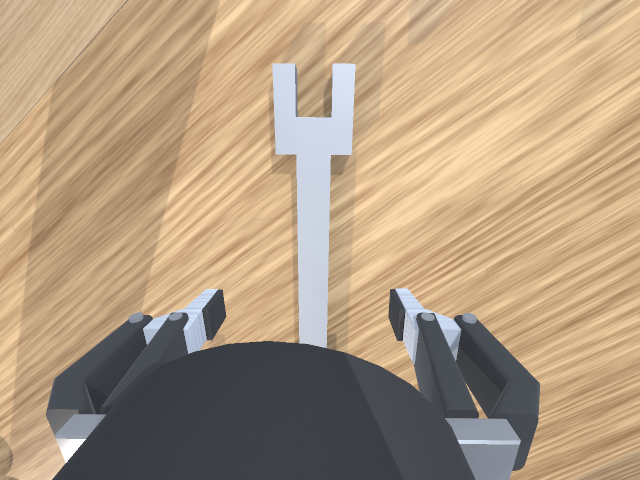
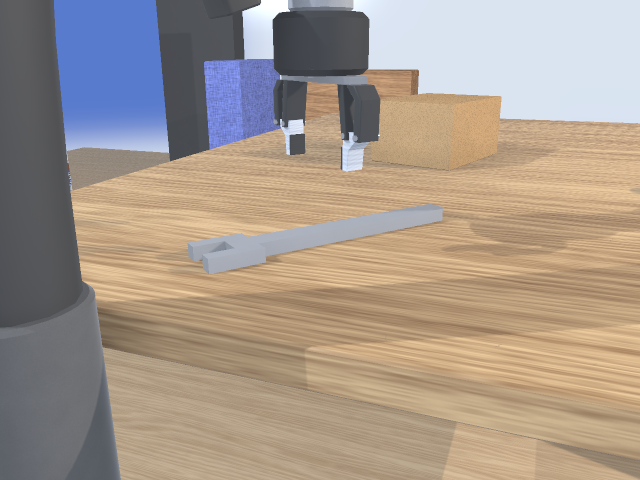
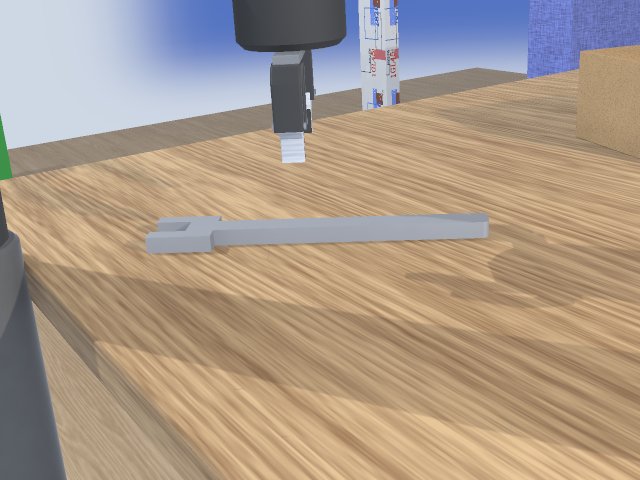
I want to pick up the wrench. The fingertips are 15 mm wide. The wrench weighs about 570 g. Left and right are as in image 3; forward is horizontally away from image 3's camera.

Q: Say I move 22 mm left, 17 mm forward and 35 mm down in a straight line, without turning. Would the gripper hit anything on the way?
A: No
